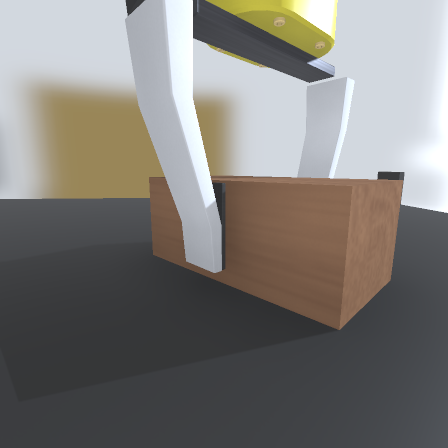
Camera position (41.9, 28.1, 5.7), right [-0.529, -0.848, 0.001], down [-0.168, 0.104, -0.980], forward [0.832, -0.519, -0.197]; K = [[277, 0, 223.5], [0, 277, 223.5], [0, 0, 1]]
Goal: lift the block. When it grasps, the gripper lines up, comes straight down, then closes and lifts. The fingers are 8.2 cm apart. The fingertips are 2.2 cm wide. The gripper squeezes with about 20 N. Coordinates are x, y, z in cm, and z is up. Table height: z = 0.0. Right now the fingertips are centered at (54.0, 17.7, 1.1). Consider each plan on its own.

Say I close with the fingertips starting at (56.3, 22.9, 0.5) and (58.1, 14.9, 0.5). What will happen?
It's held firmly, and lifts cleanly.

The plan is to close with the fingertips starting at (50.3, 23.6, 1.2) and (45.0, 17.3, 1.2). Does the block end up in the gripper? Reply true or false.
false

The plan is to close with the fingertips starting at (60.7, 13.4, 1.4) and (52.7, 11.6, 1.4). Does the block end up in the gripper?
No

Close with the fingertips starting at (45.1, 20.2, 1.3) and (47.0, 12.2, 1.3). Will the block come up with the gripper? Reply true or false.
false

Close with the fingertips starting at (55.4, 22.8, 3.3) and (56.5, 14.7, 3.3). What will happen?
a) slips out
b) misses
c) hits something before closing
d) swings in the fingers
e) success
e

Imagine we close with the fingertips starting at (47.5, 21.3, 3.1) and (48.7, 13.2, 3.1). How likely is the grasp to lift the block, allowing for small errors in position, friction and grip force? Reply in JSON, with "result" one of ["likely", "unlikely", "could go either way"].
{"result": "likely"}

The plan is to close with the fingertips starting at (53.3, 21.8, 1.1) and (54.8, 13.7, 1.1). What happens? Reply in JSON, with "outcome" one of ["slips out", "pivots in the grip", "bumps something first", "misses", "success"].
{"outcome": "success"}

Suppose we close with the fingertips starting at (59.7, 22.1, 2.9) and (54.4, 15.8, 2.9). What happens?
A finger hits the block on the way in.

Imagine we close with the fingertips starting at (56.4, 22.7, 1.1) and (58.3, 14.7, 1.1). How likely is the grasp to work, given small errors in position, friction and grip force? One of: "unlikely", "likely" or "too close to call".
likely

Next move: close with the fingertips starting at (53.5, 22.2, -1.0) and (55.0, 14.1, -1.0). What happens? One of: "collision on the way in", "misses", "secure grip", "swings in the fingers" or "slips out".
collision on the way in
